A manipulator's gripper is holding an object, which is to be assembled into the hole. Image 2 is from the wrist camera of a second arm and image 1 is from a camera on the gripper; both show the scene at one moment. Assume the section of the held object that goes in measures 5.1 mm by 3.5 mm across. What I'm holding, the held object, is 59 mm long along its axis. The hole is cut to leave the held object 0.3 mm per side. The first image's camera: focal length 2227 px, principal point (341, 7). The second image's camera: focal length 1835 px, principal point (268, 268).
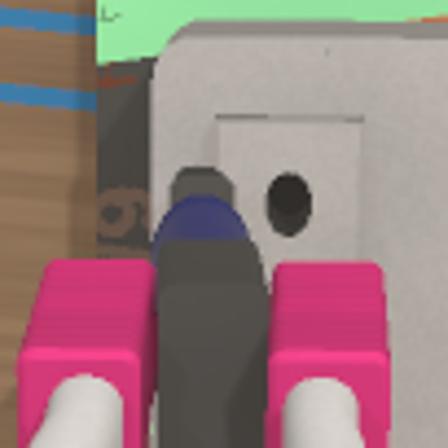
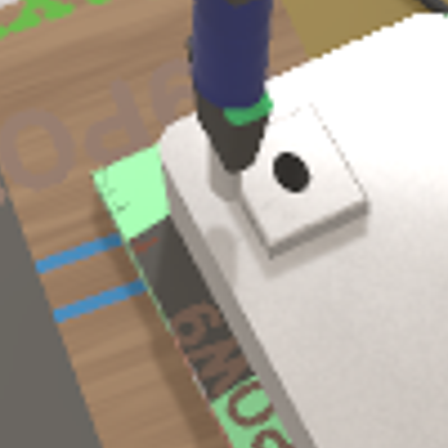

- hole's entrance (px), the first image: (288, 204)
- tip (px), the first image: (196, 193)
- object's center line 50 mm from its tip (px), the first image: (210, 343)
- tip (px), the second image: (224, 184)
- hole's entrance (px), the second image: (291, 172)
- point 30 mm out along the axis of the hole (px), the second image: (287, 33)
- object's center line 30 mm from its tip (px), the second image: (230, 41)
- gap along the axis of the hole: 2 mm
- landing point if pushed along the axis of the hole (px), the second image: (225, 191)
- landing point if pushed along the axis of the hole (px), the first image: (197, 190)
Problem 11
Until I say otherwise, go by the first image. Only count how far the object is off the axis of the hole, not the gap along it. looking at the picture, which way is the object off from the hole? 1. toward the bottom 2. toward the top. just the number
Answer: 2
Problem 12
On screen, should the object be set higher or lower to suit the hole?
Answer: lower
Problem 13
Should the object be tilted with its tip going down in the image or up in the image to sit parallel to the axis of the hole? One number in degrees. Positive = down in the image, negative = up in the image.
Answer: +1
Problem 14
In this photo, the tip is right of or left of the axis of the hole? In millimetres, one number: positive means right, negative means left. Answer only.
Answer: -8
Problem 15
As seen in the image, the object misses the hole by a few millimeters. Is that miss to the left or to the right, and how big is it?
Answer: To the left, 8 mm
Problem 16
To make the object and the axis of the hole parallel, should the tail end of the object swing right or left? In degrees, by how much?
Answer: left, 4 degrees
